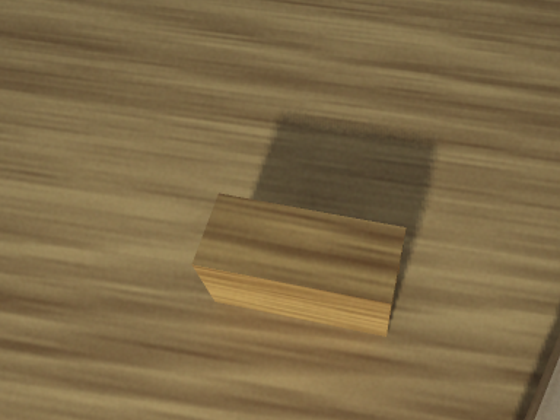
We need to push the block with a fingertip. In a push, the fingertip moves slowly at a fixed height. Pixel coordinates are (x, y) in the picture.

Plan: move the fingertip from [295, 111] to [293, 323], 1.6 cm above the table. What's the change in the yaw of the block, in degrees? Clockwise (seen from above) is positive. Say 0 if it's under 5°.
-50
